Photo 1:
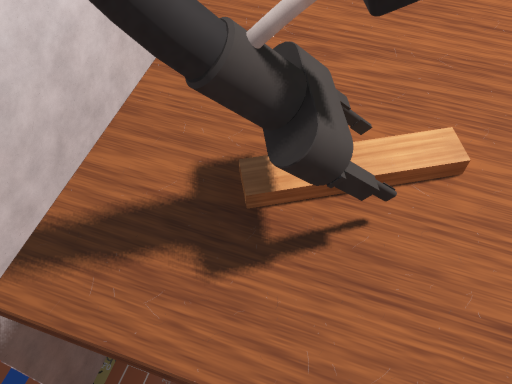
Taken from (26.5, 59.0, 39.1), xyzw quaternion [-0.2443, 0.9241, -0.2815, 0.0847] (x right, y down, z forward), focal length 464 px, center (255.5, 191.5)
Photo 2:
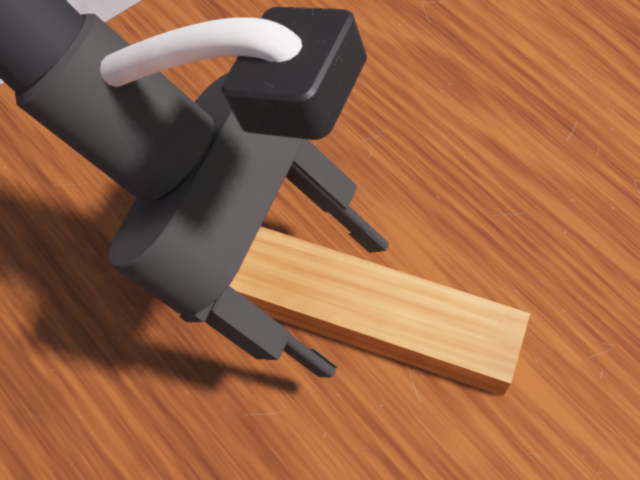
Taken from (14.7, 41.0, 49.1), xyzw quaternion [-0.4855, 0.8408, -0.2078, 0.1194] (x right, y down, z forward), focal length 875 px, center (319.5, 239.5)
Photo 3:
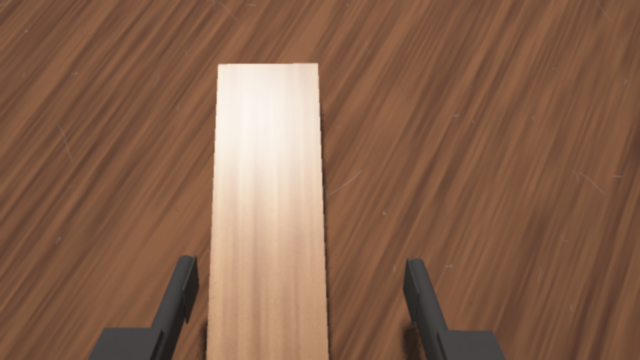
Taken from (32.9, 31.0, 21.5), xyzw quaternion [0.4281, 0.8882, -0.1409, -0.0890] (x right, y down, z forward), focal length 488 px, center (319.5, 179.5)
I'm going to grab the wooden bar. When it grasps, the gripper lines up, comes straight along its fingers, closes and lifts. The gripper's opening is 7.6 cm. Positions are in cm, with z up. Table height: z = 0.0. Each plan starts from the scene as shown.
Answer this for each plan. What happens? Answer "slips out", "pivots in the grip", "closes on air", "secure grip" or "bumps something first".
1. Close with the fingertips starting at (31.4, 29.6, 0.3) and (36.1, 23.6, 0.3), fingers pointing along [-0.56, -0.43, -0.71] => bumps something first
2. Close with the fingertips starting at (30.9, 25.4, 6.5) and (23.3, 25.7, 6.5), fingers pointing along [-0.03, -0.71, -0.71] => closes on air
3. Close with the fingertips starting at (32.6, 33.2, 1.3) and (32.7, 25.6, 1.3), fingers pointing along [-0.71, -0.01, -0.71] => bumps something first
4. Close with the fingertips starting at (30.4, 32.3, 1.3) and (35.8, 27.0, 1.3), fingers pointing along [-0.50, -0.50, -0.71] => secure grip
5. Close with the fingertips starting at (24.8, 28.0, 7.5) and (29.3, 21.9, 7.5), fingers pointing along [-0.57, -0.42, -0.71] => closes on air
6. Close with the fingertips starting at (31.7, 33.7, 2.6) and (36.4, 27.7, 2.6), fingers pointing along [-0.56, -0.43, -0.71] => secure grip
